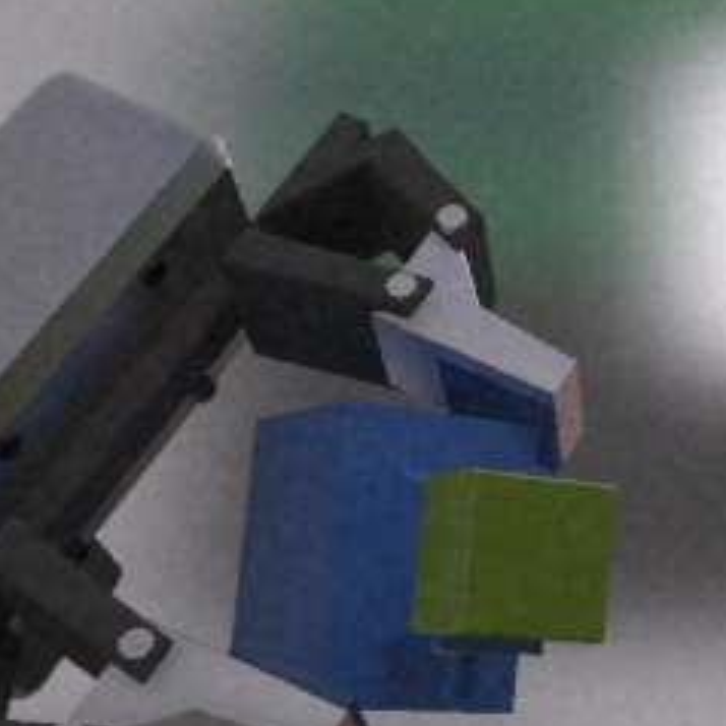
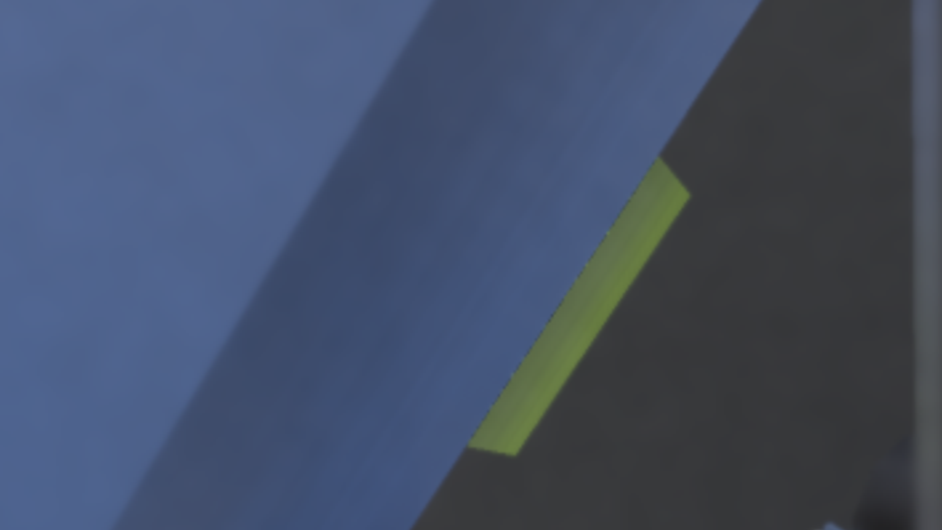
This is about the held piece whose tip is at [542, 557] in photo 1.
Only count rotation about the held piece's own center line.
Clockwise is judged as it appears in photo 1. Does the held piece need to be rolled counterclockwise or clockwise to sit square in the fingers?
clockwise
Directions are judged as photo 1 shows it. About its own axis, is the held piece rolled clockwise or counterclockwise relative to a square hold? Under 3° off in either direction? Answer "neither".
counterclockwise
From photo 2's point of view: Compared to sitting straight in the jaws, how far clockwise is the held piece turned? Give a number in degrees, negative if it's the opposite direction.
31
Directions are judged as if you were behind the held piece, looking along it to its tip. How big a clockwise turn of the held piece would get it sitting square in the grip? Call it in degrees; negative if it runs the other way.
-31
